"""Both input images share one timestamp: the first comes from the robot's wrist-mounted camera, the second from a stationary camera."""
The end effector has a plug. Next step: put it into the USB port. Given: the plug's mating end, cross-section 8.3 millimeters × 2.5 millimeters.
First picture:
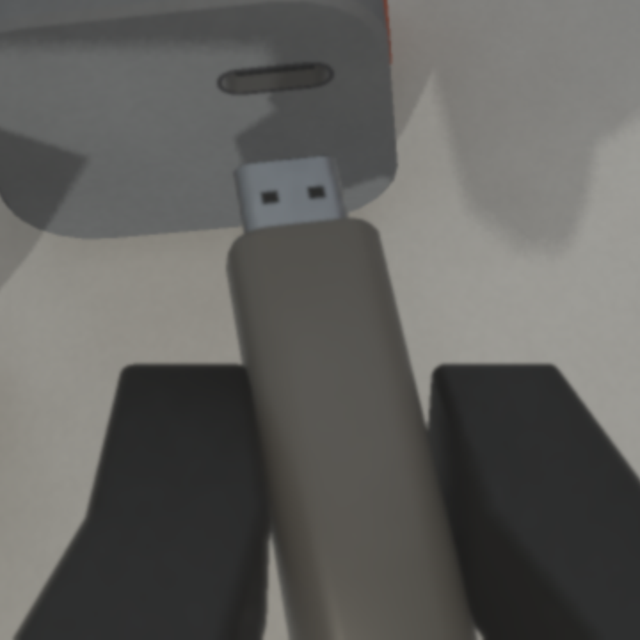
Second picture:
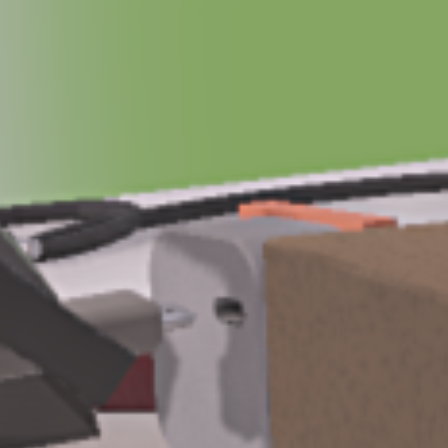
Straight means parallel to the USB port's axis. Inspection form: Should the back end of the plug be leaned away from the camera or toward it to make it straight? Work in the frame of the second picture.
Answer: The back end should be leaned 6° away from the camera.
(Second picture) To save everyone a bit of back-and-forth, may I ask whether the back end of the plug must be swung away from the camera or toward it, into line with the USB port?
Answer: Away
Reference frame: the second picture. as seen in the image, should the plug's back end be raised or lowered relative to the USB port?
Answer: it should be raised.
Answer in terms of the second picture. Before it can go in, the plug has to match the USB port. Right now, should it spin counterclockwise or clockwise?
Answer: counterclockwise
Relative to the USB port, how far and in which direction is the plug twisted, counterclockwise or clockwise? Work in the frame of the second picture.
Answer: It's twisted 11° clockwise.
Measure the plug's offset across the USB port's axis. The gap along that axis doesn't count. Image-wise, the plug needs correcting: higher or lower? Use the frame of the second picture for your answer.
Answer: Lower
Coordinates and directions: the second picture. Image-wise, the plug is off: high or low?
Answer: High
